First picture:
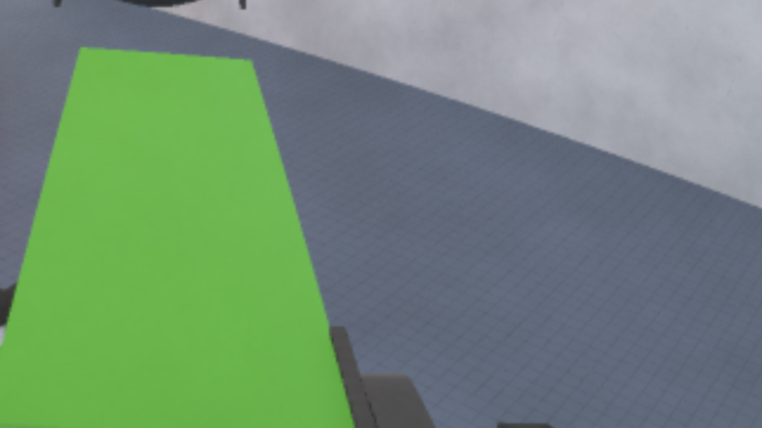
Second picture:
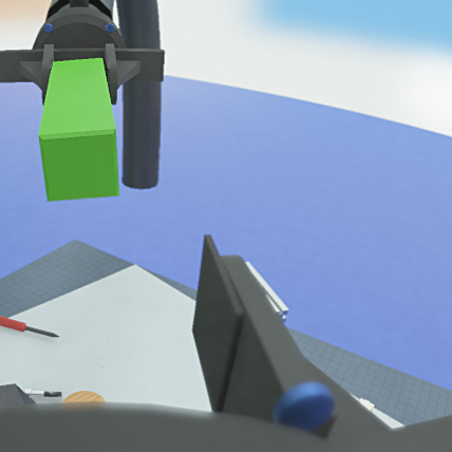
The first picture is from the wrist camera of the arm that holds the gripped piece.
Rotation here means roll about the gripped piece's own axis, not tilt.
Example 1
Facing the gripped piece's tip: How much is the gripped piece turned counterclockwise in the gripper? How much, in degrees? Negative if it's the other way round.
4
